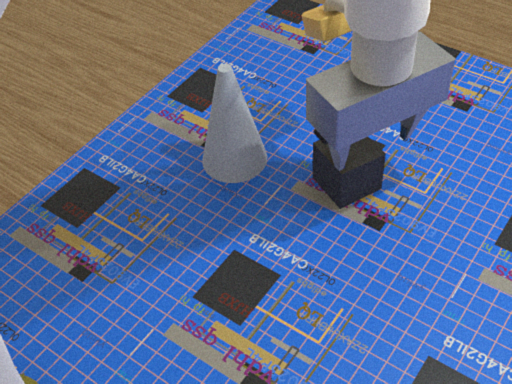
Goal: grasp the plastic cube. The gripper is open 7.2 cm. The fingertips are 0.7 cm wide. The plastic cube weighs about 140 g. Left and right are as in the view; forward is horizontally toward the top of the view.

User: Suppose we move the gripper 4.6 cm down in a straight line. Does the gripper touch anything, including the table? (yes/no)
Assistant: yes
